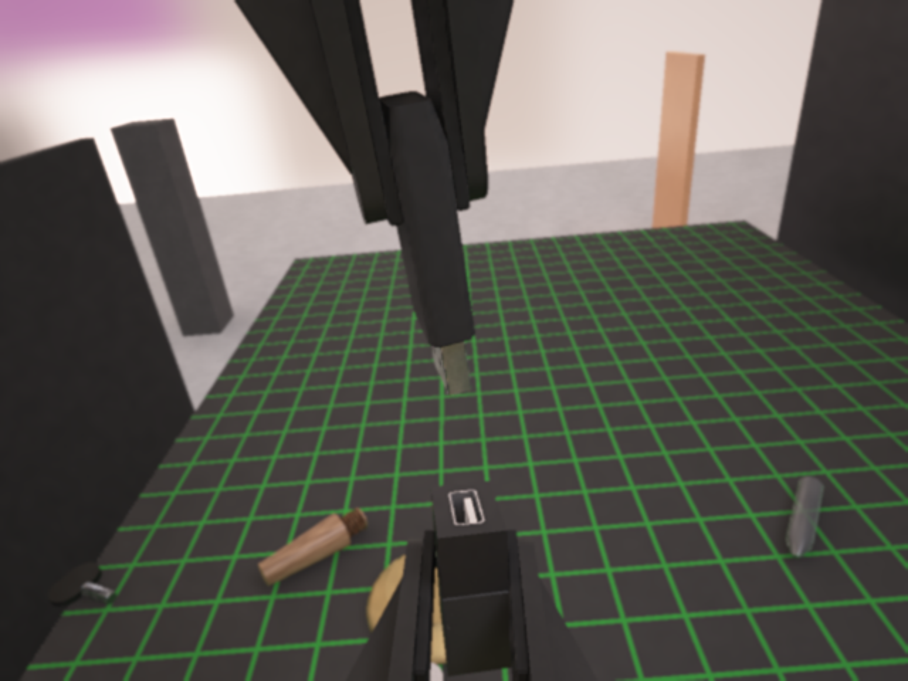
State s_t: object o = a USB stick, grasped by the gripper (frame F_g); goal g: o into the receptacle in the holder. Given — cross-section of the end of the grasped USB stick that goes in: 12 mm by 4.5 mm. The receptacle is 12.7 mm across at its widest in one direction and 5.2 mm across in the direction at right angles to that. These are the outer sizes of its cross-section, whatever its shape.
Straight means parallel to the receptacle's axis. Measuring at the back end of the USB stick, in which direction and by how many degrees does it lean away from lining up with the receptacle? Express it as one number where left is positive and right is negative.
+5°

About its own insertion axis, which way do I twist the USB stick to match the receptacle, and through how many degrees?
Clockwise, through 7 degrees.

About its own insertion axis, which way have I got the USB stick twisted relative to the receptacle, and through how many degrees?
Counterclockwise, through 7 degrees.

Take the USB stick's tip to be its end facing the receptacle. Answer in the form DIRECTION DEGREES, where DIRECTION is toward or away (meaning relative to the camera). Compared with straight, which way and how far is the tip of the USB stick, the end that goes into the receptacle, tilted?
away 18

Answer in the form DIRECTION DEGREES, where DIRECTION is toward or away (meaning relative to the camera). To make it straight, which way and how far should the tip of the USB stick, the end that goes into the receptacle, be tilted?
toward 18

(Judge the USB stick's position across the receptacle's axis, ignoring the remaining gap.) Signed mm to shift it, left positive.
-1.0 mm
